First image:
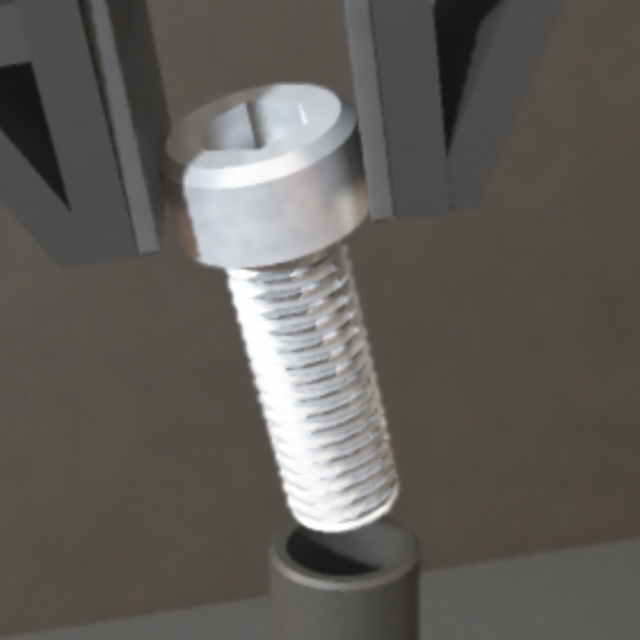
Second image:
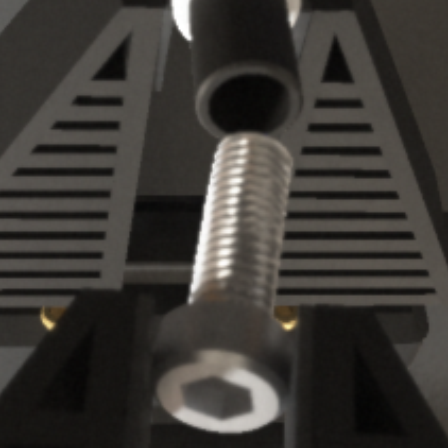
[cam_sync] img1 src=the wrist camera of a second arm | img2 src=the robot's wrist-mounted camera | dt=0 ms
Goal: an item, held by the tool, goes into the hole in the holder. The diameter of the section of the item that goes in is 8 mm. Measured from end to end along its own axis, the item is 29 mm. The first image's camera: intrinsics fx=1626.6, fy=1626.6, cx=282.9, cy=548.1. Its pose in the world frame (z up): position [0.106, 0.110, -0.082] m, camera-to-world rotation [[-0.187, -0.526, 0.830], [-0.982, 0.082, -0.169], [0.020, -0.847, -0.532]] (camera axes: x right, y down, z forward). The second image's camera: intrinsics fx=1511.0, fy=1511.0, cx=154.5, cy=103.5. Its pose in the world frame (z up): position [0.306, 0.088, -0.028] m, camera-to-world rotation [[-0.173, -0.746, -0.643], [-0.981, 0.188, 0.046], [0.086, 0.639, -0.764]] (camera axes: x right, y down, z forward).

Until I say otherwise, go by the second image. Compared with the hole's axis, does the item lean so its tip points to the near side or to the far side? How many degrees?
near side, 5°
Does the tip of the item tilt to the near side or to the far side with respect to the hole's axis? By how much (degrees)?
near side, 5°
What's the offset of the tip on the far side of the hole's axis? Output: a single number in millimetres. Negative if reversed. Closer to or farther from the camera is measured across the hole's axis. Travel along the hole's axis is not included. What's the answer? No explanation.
+2
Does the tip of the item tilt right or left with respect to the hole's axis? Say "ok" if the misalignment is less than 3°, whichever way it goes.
right
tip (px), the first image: (345, 498)
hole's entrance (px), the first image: (344, 544)
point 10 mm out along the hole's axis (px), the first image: (342, 423)
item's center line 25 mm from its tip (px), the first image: (266, 181)
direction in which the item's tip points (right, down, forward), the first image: [0.22, 0.76, 0.61]
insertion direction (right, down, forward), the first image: [0.03, 0.85, 0.53]
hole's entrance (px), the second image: (249, 105)
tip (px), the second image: (253, 156)
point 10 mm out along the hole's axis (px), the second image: (258, 171)
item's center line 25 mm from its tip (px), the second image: (222, 362)
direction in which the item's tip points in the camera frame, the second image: [0.15, -0.72, 0.68]
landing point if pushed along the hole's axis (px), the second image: (249, 123)
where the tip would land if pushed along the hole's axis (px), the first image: (346, 561)
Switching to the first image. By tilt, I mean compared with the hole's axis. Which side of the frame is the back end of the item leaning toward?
Left
